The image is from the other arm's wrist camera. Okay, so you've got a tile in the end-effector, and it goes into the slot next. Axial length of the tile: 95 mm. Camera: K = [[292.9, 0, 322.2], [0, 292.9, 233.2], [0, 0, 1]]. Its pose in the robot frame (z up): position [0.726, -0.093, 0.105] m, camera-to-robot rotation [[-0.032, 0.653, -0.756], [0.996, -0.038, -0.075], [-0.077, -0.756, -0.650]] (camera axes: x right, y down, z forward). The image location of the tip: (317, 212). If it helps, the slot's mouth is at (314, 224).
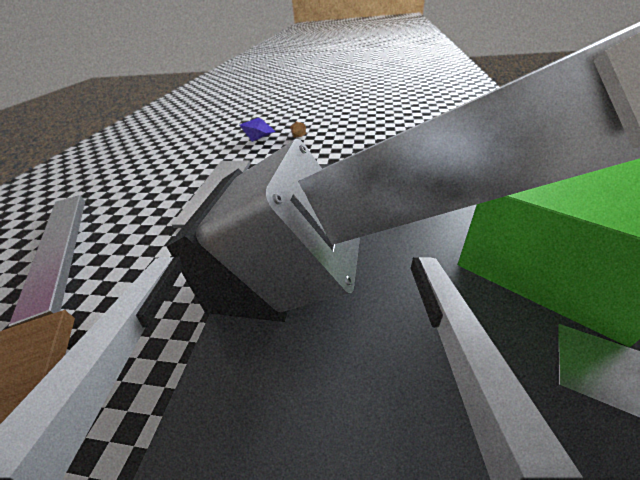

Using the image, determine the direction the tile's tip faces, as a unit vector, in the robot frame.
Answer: [-0.21, -0.85, -0.47]

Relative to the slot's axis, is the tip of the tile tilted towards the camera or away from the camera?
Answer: Away

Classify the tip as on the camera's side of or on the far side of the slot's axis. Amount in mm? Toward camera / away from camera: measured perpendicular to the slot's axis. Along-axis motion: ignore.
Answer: Camera's side, 1.9 mm

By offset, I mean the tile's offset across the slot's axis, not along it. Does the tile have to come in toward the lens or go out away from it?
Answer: out

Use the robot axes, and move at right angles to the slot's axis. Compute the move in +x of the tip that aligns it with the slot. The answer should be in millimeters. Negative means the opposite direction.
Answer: 0.4

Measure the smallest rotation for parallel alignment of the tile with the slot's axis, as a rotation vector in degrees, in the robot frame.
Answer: [2, -3, 4]

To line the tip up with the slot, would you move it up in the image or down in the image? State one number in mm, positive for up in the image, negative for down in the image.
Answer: -3.7

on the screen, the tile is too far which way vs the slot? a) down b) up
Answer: b

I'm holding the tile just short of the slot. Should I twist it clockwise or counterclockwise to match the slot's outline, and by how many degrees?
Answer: Counterclockwise, 15 degrees.

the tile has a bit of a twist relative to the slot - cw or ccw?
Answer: cw

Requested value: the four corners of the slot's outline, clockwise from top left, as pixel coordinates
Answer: (293, 194), (334, 244), (333, 251), (290, 200)

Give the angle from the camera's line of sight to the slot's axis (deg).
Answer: 60 degrees

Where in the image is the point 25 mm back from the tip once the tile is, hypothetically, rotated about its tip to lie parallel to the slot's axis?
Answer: (374, 186)

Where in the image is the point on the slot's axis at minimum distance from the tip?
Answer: (323, 220)

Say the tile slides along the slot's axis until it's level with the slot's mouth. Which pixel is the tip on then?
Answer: (308, 216)

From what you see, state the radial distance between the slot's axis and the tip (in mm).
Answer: 4.2 mm
